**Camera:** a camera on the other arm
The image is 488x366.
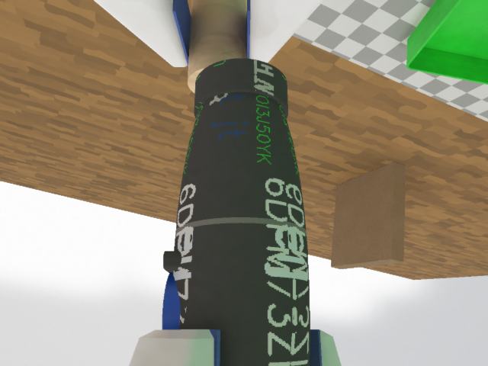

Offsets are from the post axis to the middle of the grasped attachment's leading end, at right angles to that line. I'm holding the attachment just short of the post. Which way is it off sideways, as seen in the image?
Right.
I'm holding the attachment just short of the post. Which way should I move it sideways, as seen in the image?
Left.
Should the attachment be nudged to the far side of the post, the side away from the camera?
Yes
